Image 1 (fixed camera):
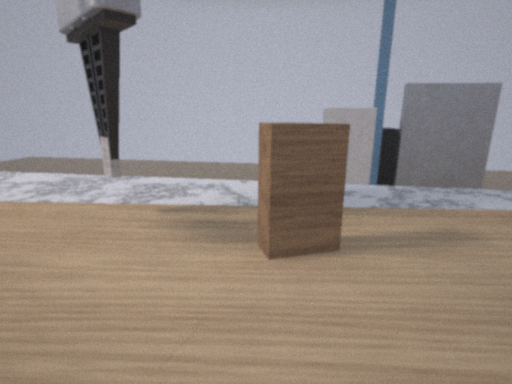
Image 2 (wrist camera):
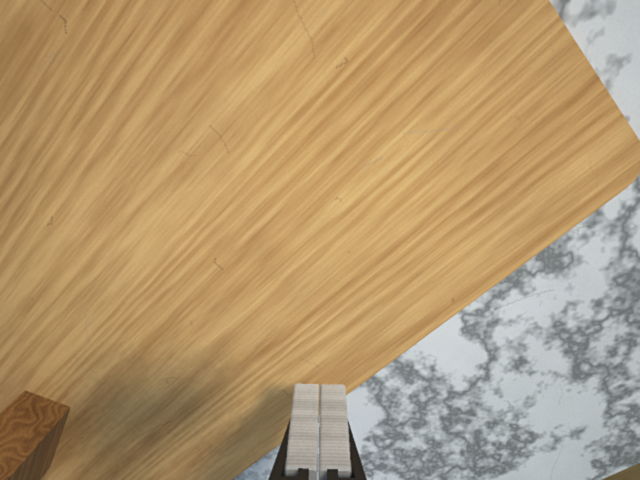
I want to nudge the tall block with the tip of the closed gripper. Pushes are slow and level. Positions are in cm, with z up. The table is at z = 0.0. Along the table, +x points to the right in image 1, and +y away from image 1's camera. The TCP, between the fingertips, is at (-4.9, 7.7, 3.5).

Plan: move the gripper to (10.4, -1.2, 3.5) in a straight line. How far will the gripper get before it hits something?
About 13.3 cm
